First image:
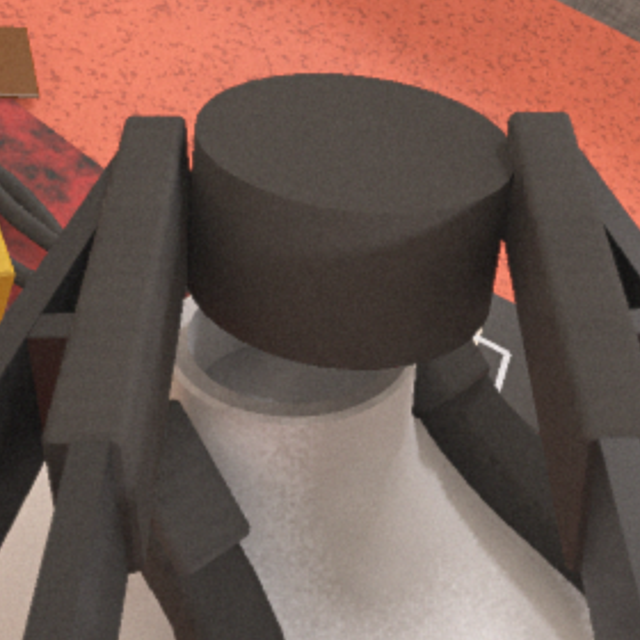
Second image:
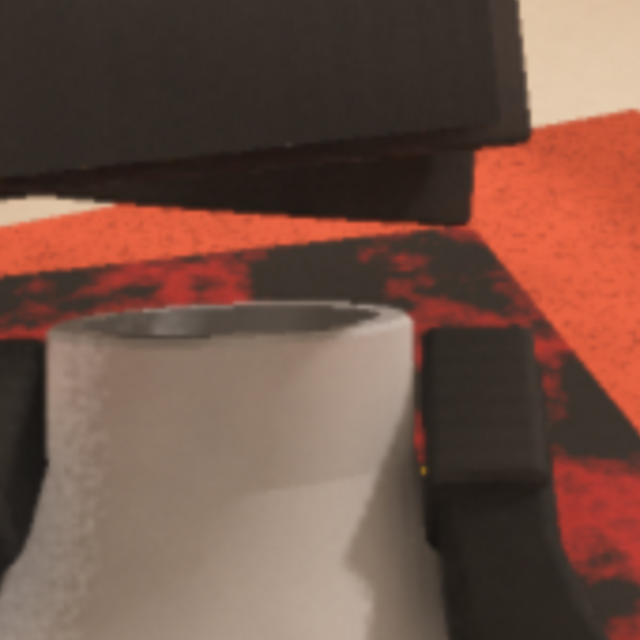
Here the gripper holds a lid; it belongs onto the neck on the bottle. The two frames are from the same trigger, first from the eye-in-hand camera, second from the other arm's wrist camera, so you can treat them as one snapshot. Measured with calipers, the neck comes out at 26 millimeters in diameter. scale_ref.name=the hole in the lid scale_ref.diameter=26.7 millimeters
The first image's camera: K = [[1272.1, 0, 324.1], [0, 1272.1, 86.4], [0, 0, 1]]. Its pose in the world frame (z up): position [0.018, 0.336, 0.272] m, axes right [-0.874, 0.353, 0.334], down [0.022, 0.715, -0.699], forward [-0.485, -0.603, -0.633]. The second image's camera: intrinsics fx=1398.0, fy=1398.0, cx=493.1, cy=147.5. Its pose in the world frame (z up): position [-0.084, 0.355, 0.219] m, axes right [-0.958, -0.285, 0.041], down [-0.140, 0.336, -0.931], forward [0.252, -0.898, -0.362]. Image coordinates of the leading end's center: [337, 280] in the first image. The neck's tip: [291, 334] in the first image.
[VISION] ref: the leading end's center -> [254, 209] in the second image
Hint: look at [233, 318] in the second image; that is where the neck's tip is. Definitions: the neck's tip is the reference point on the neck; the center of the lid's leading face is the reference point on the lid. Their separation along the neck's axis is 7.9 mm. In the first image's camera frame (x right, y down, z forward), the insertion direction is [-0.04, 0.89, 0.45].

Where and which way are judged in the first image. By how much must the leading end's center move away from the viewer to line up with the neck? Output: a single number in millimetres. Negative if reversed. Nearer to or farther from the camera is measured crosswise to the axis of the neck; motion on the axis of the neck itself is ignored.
1.4
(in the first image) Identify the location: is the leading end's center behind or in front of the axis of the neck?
in front
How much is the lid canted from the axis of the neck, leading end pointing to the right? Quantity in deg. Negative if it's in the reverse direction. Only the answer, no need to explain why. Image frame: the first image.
-3
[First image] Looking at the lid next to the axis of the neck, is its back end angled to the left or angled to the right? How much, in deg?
right, 3 deg
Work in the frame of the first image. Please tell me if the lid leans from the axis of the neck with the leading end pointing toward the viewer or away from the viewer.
toward
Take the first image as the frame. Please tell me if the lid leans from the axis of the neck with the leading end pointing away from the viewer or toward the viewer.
toward
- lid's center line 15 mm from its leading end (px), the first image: [354, 144]
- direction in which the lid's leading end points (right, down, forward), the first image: [-0.10, 0.92, 0.38]
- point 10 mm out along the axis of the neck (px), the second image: [230, 180]
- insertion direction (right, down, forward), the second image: [0.02, 1.00, -0.02]
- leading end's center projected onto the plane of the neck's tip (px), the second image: [256, 323]
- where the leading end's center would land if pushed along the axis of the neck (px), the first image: [334, 344]
